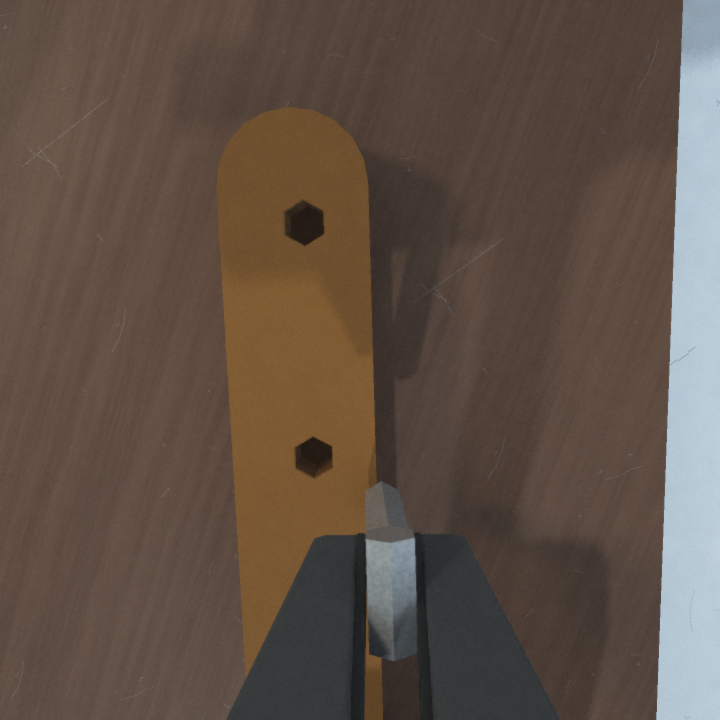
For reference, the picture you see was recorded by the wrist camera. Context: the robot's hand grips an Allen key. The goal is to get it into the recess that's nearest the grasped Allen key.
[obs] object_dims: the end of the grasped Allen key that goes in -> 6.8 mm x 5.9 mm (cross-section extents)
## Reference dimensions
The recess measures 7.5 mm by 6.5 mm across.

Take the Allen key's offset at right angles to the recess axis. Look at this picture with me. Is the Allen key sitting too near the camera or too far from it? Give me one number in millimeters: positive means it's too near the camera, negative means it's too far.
-5.7 mm

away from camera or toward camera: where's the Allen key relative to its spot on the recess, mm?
away from camera, 5.7 mm

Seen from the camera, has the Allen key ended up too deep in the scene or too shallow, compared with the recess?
Too deep

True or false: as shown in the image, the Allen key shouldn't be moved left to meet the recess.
False

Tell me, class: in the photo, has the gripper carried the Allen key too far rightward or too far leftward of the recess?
It has carried it too far rightward.

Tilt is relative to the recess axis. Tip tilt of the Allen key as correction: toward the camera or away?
As correction, the tip should be tilted 7° toward the camera.
